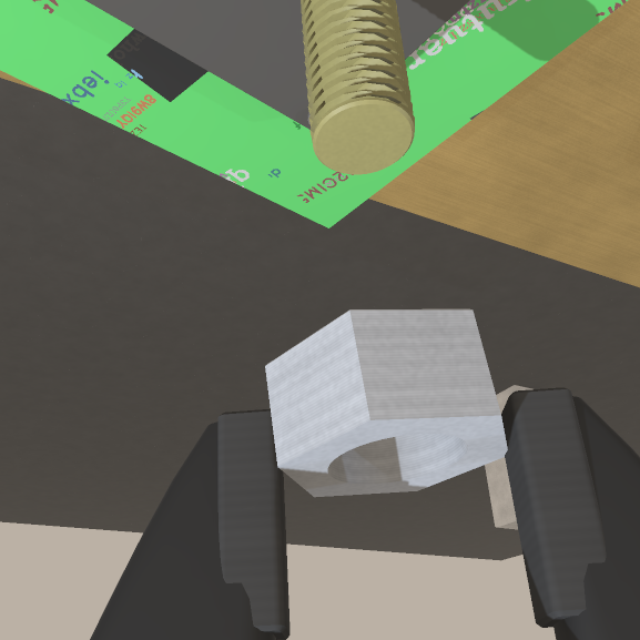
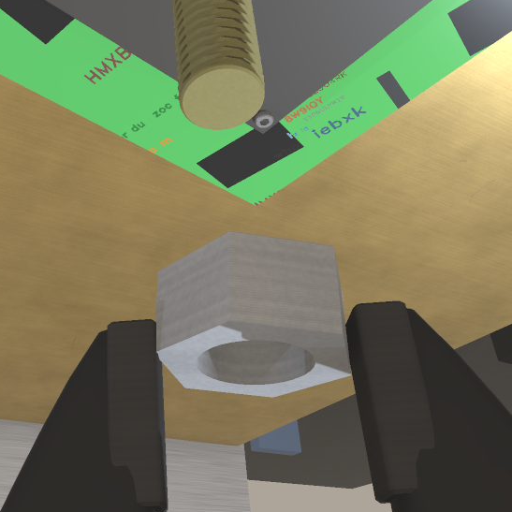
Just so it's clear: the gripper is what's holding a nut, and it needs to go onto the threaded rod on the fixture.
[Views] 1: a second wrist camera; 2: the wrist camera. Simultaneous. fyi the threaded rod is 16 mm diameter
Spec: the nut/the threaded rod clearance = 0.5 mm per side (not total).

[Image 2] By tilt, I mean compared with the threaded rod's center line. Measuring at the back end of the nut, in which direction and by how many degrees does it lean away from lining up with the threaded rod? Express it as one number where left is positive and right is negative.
+4°
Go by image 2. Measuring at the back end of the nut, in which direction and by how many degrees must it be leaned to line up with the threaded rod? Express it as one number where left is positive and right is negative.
-4°
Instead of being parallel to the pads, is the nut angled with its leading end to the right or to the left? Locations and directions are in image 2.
right
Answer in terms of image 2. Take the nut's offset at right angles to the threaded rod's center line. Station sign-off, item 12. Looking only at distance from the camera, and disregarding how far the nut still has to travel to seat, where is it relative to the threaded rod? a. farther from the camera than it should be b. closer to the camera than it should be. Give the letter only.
a
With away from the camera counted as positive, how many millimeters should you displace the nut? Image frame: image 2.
-1 mm
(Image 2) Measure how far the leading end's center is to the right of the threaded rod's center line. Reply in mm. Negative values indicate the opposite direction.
1
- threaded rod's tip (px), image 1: [363, 141]
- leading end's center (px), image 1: [377, 361]
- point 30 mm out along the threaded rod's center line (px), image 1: [383, 313]
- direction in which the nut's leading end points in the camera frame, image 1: [-0.12, -0.90, 0.42]
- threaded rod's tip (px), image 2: [222, 101]
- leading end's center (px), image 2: [252, 282]
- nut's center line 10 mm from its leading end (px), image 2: [254, 341]
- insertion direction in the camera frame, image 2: [-0.03, -0.88, 0.47]
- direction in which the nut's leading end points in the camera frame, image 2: [0.05, -0.89, 0.45]
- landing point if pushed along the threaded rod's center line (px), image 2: [230, 104]
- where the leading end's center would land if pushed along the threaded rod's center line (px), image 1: [353, 137]
